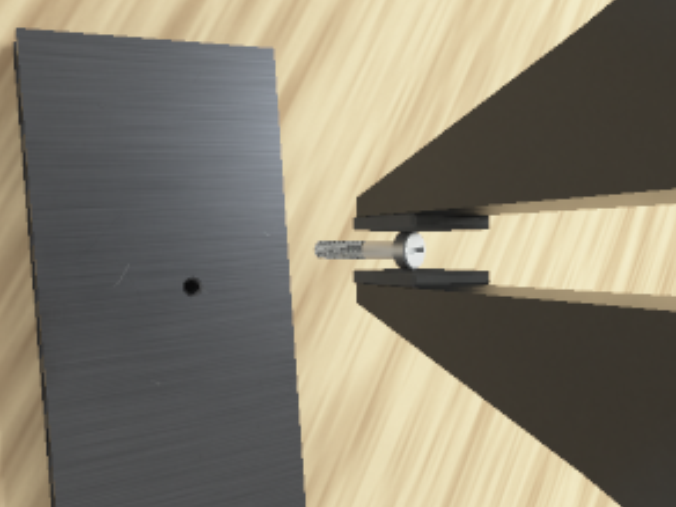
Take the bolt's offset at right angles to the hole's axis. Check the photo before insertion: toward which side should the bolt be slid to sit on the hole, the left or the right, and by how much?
The left, 3.6 mm
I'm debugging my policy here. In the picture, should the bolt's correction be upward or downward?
Downward
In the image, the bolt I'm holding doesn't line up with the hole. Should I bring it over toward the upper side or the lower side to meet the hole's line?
lower
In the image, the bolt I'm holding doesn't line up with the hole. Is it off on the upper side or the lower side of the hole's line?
upper
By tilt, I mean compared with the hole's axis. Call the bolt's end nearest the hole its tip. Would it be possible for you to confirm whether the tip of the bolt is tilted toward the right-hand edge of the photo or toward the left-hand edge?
It is tilted toward the left-hand edge.
